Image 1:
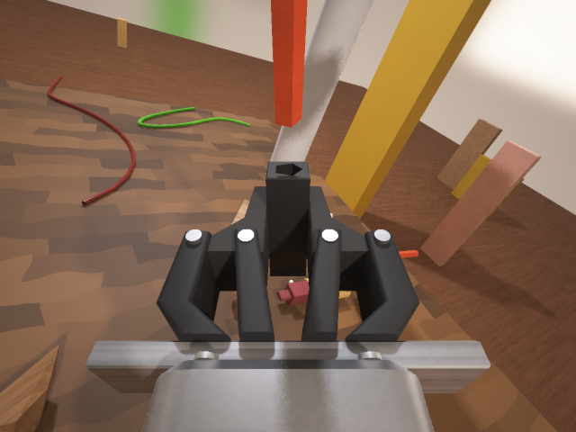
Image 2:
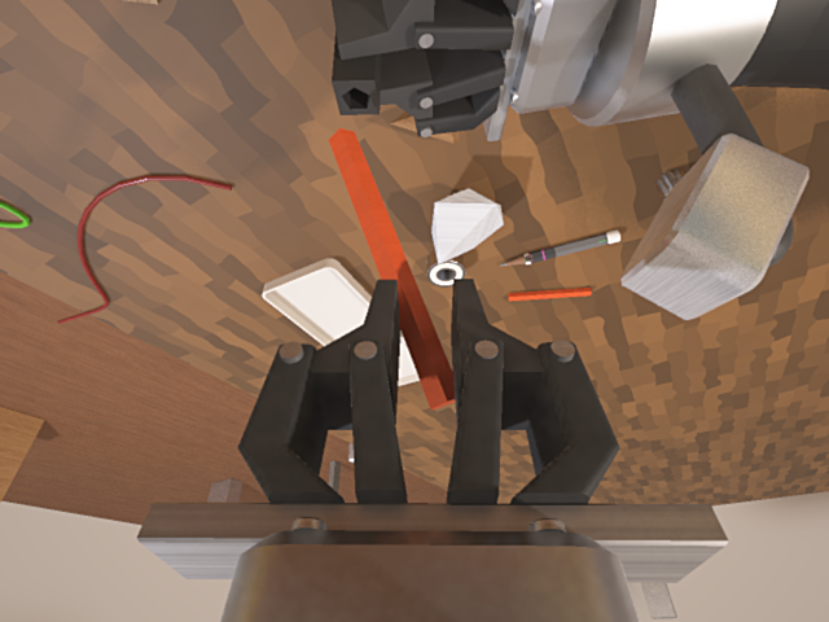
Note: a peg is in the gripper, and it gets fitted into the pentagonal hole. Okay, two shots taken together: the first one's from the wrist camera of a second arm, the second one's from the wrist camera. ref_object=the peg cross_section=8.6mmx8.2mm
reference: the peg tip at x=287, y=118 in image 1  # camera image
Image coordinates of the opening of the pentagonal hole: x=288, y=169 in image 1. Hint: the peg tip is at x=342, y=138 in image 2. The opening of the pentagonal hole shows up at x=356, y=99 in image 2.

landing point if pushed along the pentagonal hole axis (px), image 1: x=287, y=164
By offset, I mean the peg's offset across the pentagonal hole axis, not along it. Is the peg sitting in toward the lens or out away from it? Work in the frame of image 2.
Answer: out
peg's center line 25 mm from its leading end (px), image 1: x=287, y=32
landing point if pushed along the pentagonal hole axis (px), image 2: x=344, y=100
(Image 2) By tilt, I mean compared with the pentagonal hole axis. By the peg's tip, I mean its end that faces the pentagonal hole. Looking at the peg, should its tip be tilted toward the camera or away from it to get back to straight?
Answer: toward
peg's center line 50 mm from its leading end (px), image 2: x=395, y=274
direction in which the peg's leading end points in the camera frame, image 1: [0.00, 0.58, 0.82]
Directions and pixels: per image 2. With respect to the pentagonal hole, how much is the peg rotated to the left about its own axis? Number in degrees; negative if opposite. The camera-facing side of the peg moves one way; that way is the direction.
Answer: 0
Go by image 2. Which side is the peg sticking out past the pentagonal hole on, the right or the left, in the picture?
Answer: left
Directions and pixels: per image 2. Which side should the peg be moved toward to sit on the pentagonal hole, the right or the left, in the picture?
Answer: right
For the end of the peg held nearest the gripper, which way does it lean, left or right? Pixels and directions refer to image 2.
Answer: right
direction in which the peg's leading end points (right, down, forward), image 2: [-0.35, -0.88, 0.31]
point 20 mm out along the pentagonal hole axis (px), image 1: x=288, y=106
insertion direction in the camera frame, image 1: [0.00, 0.83, 0.56]
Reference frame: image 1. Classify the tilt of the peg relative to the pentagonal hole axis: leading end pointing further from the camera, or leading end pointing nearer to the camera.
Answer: further
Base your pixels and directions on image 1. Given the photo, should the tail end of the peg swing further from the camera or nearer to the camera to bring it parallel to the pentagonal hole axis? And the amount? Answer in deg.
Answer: further, 21°
